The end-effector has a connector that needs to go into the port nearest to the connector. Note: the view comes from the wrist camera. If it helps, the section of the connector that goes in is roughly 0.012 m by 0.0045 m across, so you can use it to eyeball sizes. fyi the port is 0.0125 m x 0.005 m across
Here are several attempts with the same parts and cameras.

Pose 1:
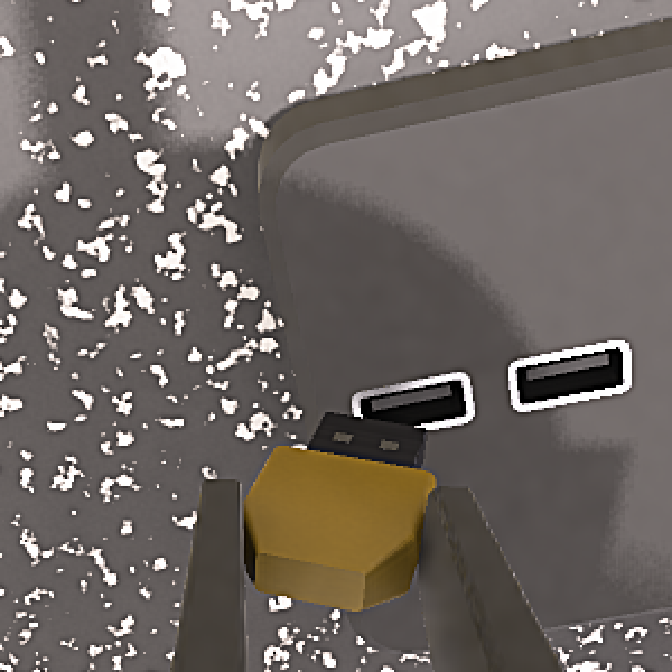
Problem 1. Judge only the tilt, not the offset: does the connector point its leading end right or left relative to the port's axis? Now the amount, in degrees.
Right, 16°
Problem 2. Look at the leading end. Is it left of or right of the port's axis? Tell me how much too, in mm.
Left, 5.2 mm
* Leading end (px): (374, 436)
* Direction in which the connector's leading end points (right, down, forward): [0.29, -0.50, 0.82]

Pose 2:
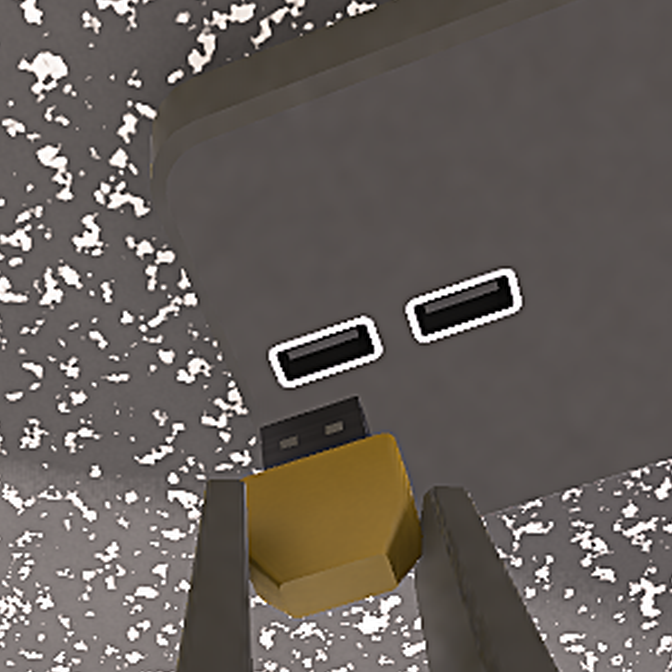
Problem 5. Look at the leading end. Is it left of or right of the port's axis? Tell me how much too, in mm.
Left, 3.0 mm
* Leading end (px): (313, 426)
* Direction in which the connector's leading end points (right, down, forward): [-0.03, -0.55, 0.83]

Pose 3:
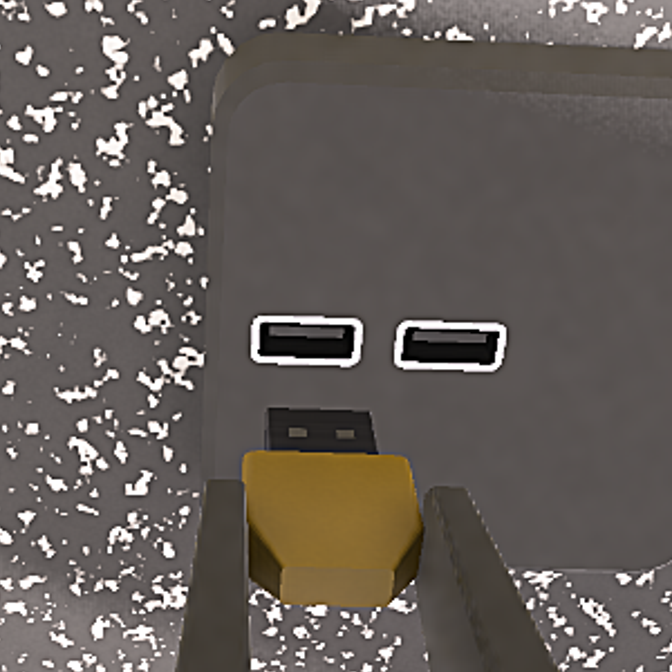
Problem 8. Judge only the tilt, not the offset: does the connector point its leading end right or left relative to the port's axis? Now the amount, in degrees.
0°
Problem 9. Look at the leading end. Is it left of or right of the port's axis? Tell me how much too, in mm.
0.0 mm
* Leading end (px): (316, 425)
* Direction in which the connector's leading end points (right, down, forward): [-0.01, -0.56, 0.83]

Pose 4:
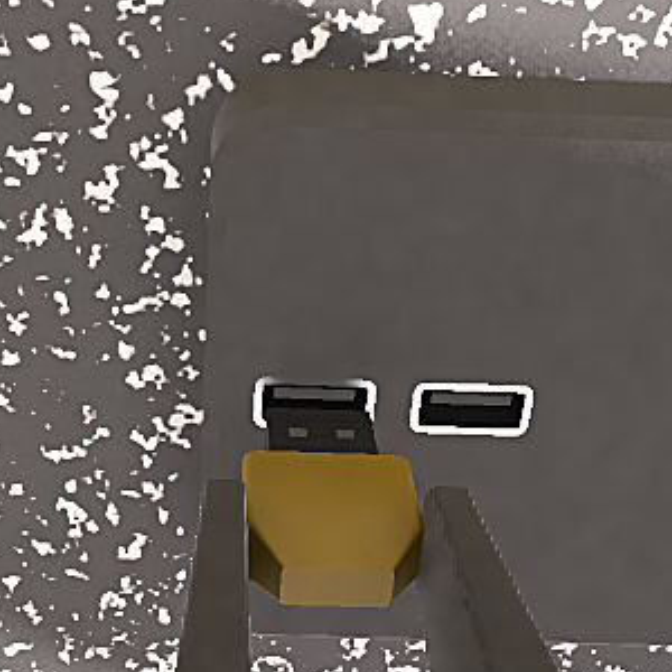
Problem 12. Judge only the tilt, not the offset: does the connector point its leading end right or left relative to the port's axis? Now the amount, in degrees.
0°
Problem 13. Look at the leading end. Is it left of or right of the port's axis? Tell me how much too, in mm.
0.0 mm
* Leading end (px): (316, 425)
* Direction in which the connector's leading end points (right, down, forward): [-0.01, -0.56, 0.83]
